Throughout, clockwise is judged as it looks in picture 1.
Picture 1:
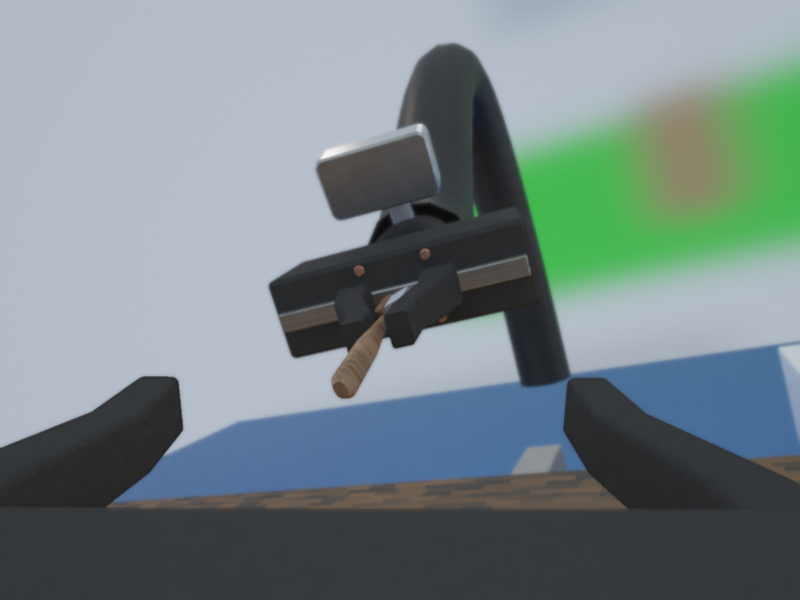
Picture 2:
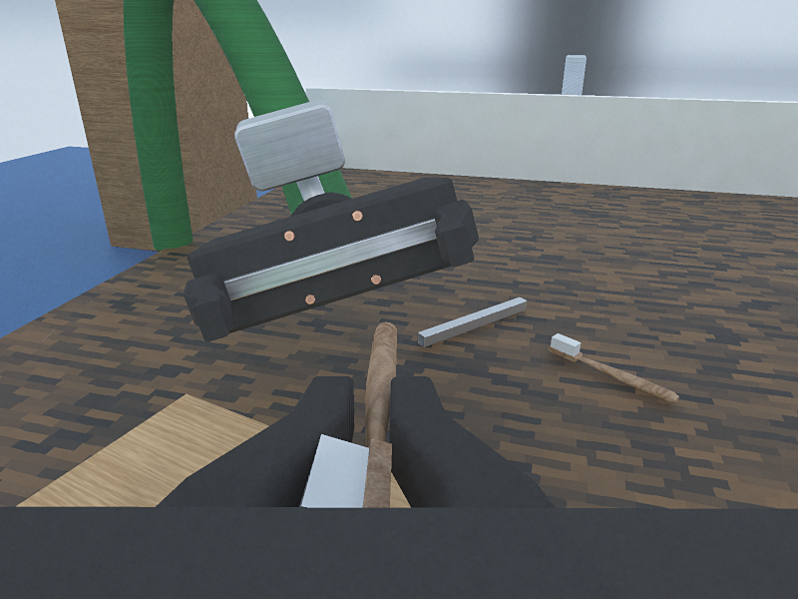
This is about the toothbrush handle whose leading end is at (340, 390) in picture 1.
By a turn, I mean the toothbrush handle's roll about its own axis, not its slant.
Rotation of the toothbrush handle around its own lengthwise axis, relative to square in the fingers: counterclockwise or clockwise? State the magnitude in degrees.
18° counterclockwise
